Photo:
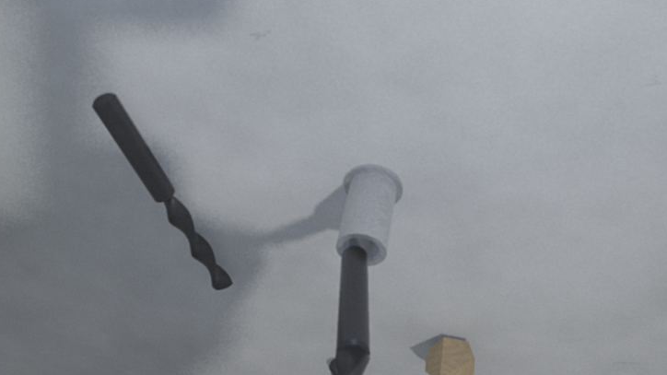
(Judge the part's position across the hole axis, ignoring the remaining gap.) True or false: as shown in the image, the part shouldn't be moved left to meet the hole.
True
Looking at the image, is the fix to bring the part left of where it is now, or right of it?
The fix is to bring it right.
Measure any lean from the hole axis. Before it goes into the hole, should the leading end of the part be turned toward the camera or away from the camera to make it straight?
toward
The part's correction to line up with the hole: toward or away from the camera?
Toward
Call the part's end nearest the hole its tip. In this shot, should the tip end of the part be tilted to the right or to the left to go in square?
It should be tilted to the right.
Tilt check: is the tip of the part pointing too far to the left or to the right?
left
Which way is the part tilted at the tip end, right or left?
Left
